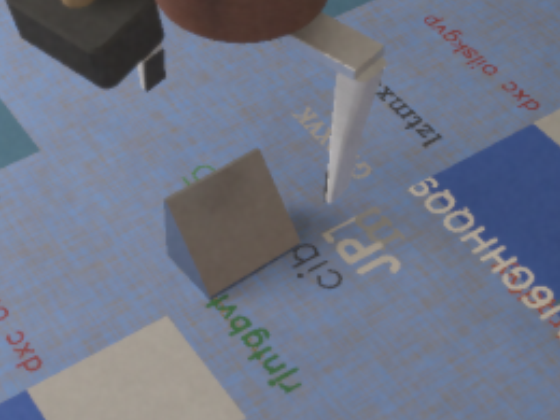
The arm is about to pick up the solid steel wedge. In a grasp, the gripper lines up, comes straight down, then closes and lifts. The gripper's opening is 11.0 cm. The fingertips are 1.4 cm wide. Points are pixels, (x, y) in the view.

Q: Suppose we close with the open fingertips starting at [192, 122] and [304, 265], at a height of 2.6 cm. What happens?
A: It swings in the fingers, since they grip too far from its center of mass.
